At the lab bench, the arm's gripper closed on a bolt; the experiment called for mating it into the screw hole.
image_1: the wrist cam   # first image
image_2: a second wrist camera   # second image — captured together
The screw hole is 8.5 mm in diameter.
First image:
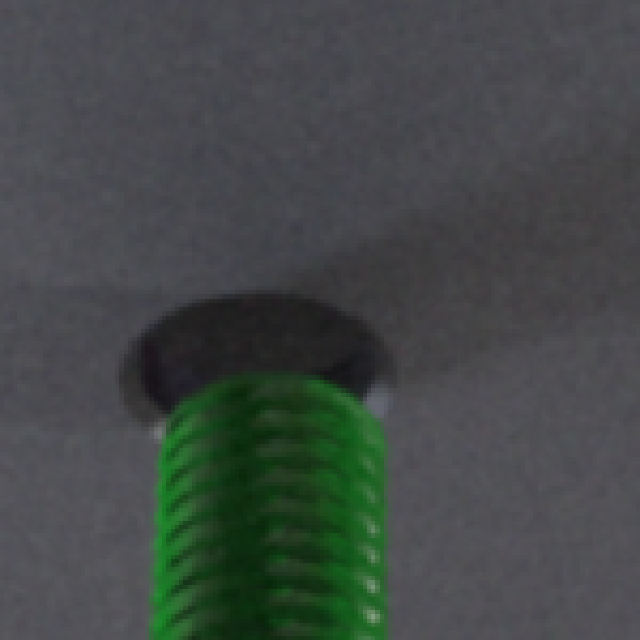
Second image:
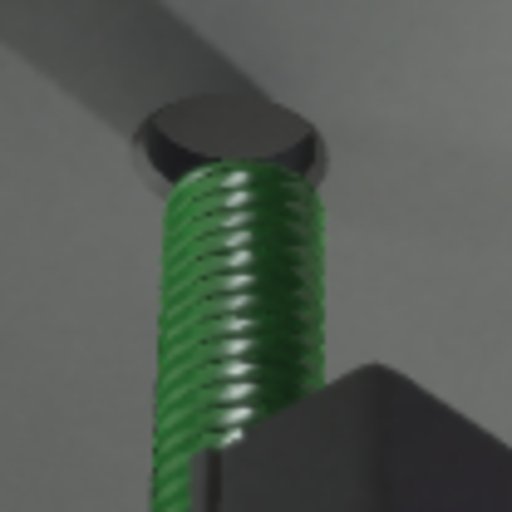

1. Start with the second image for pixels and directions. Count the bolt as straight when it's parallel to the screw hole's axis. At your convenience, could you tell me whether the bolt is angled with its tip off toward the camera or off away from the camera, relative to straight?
Away
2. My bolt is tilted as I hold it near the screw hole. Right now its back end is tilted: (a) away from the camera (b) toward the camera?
b
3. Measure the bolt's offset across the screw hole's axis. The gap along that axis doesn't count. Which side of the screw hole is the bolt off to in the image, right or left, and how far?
Right, 0.9 mm
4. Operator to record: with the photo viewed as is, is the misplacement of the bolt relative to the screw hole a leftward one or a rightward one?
Rightward
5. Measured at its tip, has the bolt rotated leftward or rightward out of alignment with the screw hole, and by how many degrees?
Leftward, 2°
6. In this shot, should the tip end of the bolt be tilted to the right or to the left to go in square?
It should be tilted to the right.
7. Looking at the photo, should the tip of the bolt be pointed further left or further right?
It should be pointed further right.
